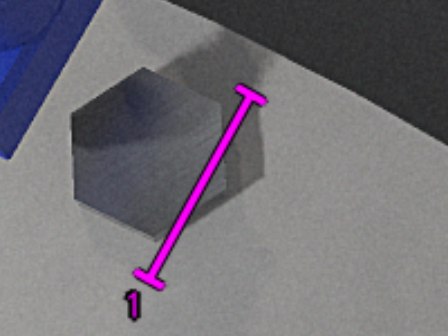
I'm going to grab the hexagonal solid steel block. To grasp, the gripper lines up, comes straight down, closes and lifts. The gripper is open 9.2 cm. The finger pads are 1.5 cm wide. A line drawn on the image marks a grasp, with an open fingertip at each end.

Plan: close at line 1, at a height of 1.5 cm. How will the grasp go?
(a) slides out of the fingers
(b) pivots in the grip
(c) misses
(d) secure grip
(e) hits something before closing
a
